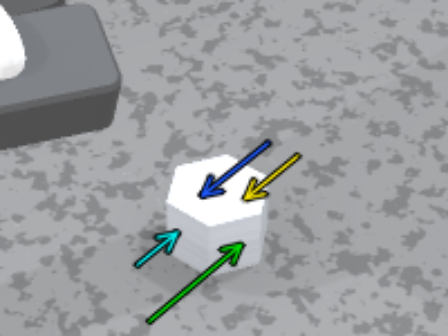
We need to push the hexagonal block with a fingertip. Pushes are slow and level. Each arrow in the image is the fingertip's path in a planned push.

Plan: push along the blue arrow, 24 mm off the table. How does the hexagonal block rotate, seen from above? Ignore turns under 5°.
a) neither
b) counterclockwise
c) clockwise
b
